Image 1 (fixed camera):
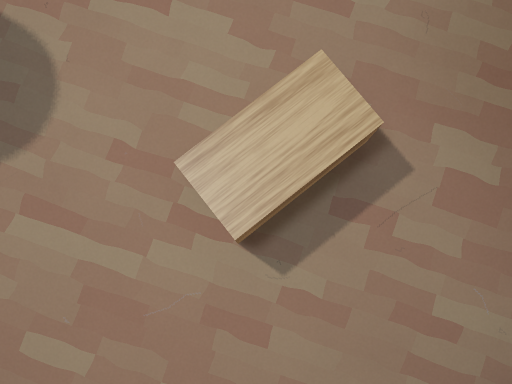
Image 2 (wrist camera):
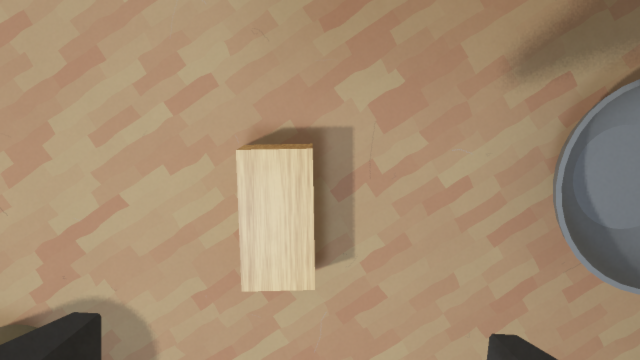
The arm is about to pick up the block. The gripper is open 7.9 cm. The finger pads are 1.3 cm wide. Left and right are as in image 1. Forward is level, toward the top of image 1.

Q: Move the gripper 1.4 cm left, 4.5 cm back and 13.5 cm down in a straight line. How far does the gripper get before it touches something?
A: All the way
